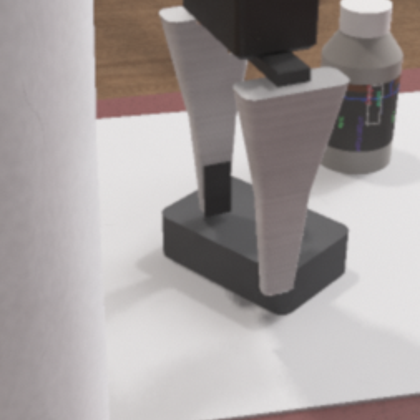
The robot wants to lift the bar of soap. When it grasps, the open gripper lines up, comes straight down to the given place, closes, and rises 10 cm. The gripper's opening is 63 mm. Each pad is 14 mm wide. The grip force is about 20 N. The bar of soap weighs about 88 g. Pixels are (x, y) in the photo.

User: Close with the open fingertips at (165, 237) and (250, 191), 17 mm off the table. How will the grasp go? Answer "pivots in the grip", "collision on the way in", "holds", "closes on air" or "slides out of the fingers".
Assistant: holds
